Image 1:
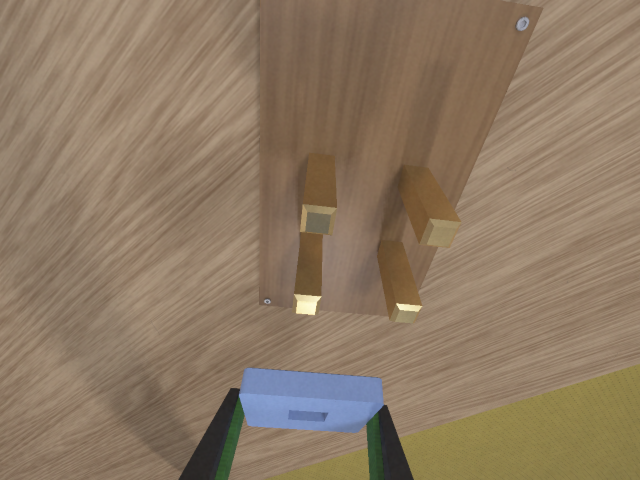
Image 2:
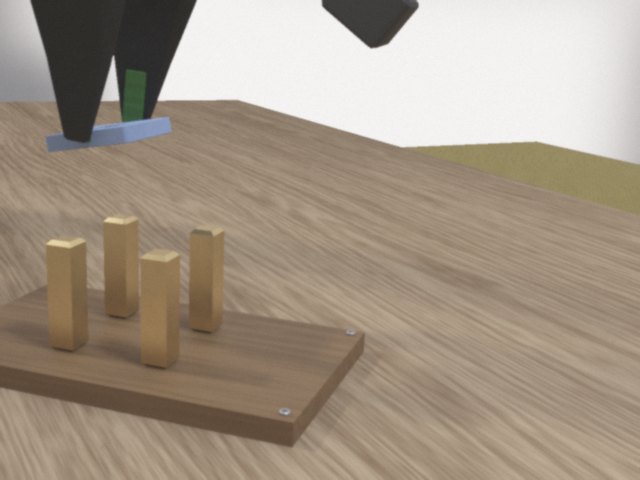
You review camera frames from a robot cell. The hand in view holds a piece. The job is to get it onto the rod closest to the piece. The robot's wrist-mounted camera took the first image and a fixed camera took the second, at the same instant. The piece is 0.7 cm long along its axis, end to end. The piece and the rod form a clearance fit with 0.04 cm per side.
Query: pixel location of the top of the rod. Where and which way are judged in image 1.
(306, 307)
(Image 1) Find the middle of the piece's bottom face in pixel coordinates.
(309, 392)
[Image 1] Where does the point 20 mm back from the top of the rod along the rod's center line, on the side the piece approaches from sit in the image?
(303, 349)
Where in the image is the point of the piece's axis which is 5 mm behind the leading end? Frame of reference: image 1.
(307, 408)
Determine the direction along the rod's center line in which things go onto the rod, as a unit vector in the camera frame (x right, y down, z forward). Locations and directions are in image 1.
[0.00, -0.60, 0.80]
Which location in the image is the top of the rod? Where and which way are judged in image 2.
(120, 216)
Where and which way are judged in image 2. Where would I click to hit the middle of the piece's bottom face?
(111, 142)
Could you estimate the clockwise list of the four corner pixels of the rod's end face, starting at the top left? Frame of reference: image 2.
(108, 217), (117, 213), (133, 215), (124, 219)
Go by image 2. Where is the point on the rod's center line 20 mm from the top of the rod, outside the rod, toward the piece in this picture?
(120, 174)
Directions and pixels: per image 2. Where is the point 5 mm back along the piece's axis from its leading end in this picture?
(109, 131)
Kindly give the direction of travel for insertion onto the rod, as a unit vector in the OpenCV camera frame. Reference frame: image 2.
[-0.05, 0.96, 0.26]
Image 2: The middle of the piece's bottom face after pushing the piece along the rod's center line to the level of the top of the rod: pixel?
(112, 217)
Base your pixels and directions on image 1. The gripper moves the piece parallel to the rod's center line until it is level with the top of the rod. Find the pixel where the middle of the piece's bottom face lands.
(312, 312)
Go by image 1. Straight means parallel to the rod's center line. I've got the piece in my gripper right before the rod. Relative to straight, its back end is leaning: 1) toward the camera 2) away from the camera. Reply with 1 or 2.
2
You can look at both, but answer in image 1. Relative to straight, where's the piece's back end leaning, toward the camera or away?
It's leaning away from the camera.
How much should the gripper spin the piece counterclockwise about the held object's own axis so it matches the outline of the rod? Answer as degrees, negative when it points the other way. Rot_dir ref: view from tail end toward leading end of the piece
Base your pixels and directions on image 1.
0
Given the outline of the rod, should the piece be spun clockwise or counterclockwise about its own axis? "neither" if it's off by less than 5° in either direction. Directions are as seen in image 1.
neither
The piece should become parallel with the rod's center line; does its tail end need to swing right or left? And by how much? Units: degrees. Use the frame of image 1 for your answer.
1° right
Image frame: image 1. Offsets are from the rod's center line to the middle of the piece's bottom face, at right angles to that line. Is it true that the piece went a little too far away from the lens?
Yes
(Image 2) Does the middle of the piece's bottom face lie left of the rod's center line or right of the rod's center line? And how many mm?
4 mm left
